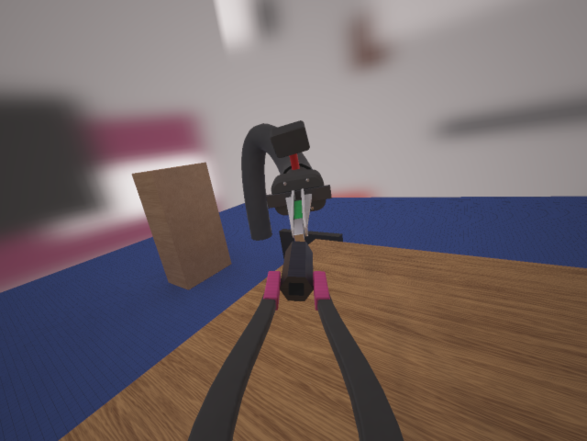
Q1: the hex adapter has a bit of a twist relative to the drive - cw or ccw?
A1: cw
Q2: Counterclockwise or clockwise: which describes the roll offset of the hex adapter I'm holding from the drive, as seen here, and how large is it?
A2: Clockwise, 10°.
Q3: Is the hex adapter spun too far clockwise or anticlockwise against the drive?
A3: clockwise
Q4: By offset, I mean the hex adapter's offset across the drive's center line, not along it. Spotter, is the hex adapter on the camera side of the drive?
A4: Yes
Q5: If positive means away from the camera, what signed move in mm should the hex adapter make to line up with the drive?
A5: +2.9 mm
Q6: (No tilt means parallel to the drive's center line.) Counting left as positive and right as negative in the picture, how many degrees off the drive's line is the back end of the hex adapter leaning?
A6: 2°
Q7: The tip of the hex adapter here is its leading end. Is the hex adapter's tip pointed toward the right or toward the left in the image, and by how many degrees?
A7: Toward the right, 2°
